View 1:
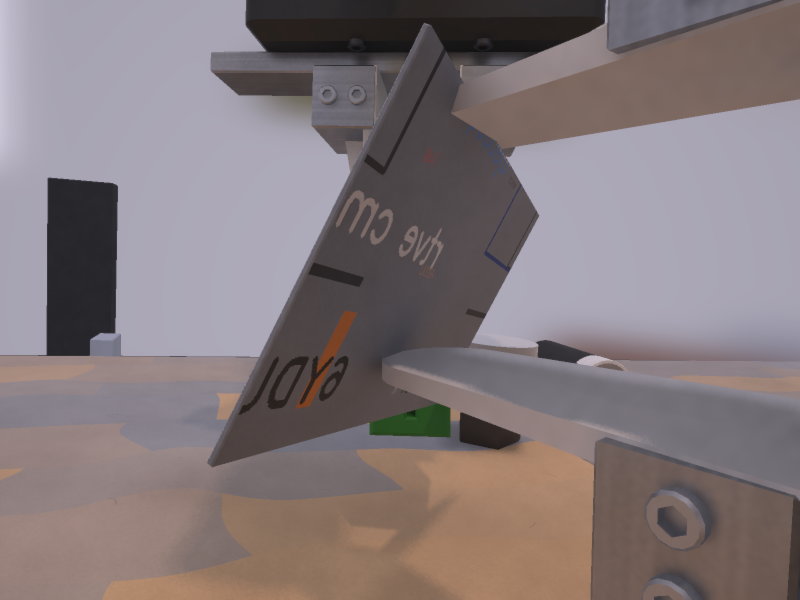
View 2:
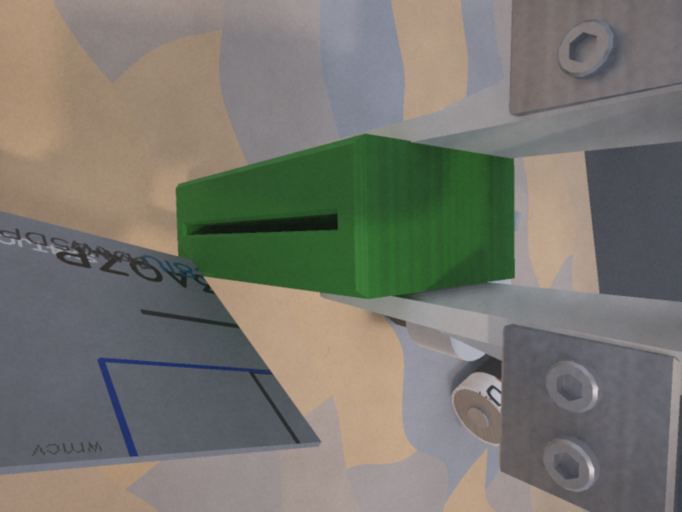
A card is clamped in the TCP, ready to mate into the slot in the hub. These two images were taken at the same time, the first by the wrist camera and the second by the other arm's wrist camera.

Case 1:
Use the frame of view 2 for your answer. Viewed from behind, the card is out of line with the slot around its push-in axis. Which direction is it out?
Clockwise

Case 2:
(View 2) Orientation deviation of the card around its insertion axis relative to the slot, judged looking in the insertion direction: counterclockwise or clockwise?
clockwise

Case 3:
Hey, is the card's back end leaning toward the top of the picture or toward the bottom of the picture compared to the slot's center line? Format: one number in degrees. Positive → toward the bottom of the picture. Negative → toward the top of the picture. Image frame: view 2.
-15

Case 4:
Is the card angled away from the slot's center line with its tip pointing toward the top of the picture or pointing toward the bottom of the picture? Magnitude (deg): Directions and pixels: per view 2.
15° down

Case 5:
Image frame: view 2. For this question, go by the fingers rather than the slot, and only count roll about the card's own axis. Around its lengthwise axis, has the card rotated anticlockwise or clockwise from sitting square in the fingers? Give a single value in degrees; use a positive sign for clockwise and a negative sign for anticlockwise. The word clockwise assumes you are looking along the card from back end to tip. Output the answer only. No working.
26

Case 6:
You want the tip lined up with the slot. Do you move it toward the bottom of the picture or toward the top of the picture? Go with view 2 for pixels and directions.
Up

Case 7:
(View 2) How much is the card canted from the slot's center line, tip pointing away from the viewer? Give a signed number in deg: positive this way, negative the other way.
10

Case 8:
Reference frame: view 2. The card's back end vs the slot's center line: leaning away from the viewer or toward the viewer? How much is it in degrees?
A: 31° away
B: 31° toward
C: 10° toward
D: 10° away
C
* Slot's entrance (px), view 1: (411, 311)
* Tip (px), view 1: (486, 310)
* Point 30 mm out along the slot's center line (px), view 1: (399, 321)
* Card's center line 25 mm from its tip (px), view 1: (460, 301)
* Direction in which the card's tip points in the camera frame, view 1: [0.37, 0.09, 0.93]
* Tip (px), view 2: (242, 333)
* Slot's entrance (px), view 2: (240, 227)
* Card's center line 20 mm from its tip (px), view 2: (136, 318)
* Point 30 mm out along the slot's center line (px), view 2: (48, 228)
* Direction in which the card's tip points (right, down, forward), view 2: [0.66, 0.23, 0.72]
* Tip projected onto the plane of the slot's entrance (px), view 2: (244, 332)
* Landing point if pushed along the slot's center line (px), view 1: (486, 310)
